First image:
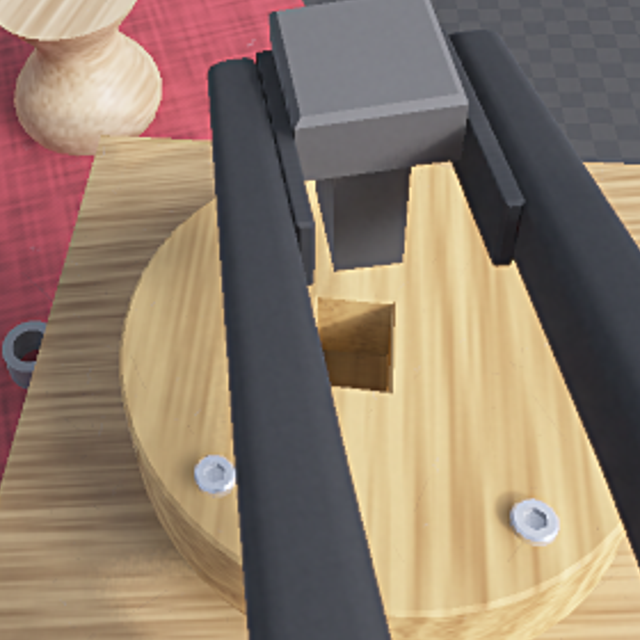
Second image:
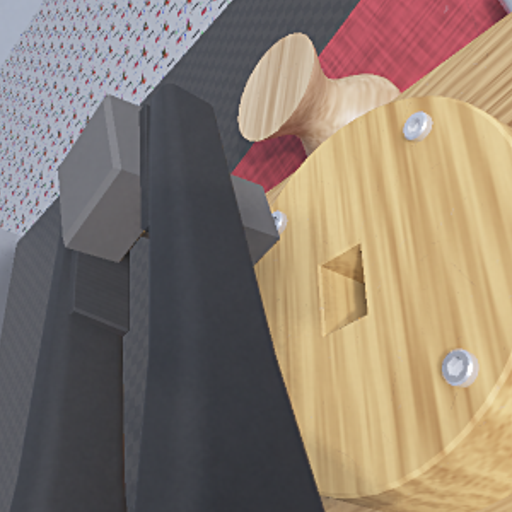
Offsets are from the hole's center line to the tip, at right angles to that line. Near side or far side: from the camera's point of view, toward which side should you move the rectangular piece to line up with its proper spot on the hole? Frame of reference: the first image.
Near side
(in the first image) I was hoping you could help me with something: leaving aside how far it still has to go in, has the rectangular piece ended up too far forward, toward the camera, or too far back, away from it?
back
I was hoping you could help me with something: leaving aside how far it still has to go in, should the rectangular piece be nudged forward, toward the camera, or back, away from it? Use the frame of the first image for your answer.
forward
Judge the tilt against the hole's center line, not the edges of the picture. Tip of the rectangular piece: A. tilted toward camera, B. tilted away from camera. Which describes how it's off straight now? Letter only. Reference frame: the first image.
B
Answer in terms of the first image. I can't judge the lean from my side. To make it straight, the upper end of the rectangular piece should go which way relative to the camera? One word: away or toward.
away
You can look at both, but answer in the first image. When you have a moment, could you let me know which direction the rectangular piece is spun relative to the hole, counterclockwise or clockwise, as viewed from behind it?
Counterclockwise
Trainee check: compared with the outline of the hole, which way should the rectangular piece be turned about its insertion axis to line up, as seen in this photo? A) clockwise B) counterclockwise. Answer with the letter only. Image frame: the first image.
A
